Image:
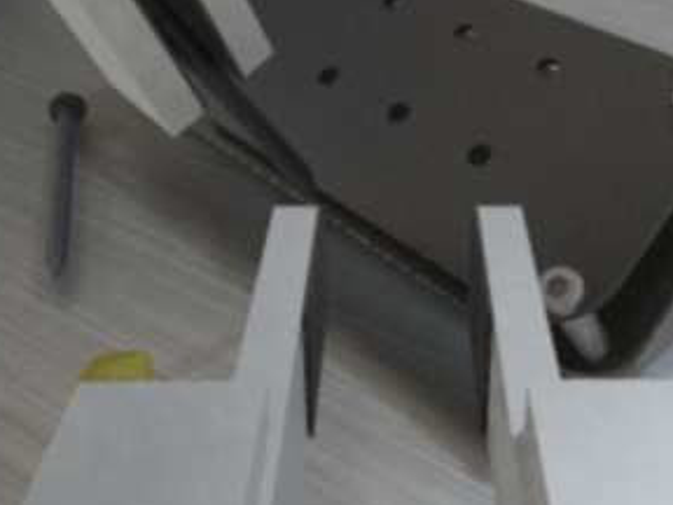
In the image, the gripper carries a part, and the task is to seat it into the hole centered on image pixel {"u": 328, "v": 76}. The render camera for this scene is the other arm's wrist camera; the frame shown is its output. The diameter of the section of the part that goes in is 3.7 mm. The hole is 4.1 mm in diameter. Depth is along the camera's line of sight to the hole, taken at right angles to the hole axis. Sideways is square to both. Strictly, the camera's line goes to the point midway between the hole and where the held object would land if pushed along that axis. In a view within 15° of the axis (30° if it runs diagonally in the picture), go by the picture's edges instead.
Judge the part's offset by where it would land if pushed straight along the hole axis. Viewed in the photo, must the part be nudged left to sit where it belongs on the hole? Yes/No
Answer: No
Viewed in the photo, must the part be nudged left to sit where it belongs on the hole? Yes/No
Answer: No
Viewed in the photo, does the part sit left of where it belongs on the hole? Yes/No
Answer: Yes
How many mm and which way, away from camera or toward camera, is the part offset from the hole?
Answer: 23.1 mm toward the camera.
